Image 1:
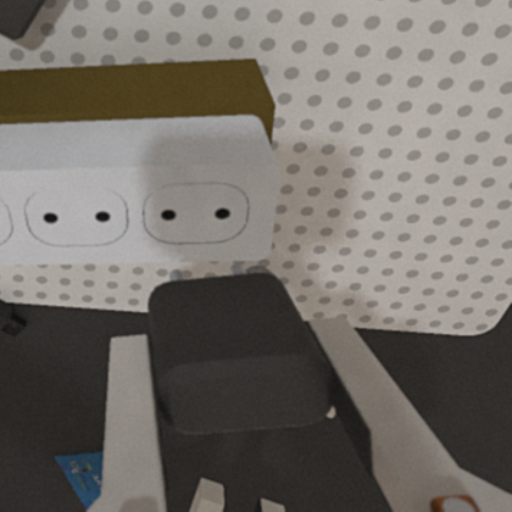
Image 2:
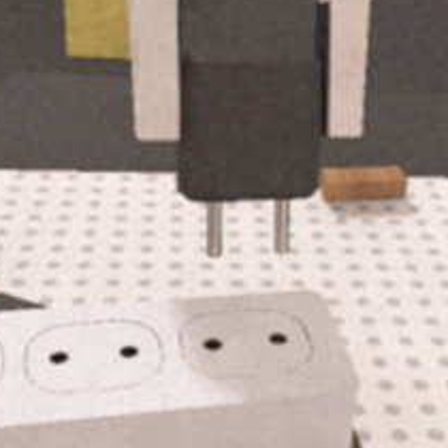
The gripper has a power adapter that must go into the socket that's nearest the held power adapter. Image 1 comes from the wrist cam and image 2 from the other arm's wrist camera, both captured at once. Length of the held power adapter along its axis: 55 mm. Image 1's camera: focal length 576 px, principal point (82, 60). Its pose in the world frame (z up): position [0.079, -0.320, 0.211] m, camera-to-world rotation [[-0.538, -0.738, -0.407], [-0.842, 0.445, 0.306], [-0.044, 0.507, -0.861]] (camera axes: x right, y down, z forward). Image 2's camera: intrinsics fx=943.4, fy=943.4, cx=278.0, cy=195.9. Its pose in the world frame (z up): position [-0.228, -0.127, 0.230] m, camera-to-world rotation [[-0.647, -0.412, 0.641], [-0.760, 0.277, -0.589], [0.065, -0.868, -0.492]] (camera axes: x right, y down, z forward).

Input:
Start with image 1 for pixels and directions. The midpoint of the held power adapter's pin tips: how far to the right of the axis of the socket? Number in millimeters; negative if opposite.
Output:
0

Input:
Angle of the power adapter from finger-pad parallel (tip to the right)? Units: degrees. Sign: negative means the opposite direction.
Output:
0

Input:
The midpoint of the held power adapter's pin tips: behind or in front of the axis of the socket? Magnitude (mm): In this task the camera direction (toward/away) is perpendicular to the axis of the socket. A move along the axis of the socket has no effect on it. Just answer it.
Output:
3 mm in front

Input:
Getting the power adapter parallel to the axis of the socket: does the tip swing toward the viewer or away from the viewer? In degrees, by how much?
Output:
21 degrees toward

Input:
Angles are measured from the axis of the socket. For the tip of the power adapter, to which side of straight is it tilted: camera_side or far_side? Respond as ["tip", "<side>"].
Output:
["tip", "far_side"]

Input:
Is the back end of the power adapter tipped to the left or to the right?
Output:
right

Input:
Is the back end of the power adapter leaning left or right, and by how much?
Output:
Right, 4°

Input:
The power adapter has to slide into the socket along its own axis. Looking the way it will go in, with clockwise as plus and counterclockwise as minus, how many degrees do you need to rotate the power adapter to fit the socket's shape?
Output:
+4°

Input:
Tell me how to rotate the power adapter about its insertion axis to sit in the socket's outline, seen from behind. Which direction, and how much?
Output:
Clockwise, 4 degrees
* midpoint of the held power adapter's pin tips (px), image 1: (206, 271)
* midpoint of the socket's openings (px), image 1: (195, 214)
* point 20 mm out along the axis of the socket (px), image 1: (203, 259)
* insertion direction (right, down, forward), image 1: [0.04, -0.51, 0.86]
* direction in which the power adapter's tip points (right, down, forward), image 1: [0.04, -0.16, 0.99]
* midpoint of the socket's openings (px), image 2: (245, 341)
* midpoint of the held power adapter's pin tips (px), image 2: (248, 255)
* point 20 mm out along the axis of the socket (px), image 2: (249, 284)
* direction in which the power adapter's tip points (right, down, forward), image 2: [-0.01, 0.99, 0.15]
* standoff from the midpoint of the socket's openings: 27 mm
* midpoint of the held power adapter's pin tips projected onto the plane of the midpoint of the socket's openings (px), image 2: (243, 334)
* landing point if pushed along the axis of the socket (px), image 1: (195, 207)
